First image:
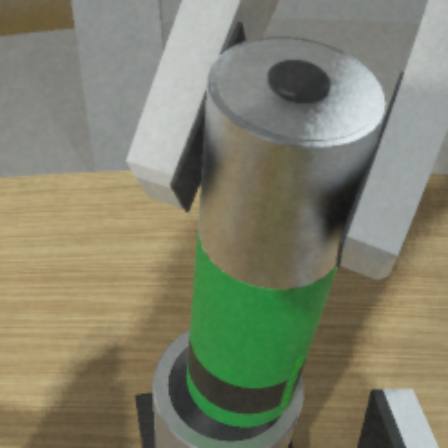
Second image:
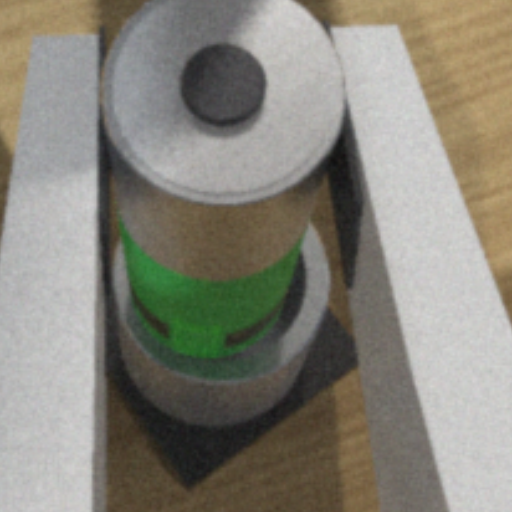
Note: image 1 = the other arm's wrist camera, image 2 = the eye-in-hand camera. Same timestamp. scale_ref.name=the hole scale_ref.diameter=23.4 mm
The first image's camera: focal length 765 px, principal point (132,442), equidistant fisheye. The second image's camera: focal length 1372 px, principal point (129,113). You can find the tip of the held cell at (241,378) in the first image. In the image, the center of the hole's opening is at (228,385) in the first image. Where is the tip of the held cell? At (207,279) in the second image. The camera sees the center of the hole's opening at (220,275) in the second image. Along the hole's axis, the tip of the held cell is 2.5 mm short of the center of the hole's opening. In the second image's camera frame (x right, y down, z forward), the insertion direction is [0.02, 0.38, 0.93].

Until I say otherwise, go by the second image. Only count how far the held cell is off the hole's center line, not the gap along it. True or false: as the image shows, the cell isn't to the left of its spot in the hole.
False

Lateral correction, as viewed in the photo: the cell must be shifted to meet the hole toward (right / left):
Right

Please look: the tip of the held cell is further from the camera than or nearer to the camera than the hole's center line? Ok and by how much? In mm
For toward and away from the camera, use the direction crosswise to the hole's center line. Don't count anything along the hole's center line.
Nearer, 2 mm

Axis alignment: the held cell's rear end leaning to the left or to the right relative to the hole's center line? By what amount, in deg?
Left, 0.2 degrees

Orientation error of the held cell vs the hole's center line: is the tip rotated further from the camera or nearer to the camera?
Further

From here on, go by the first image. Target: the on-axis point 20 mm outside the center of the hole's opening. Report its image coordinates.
(236,331)

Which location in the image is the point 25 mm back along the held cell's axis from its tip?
(256,303)

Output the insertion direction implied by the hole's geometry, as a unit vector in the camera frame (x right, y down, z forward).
[0.05, 0.39, 0.92]

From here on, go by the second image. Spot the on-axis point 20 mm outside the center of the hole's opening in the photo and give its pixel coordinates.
(226,230)

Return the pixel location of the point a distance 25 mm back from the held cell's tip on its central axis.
(211,229)

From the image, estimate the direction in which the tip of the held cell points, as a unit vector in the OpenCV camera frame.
[0.03, 0.35, 0.94]

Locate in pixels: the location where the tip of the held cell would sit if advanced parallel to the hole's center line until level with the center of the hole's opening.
(206,284)

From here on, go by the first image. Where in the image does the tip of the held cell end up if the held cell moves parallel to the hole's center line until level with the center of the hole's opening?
(240,384)

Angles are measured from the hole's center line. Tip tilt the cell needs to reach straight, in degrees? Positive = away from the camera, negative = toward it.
+1.7°

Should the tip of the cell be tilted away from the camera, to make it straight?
Yes
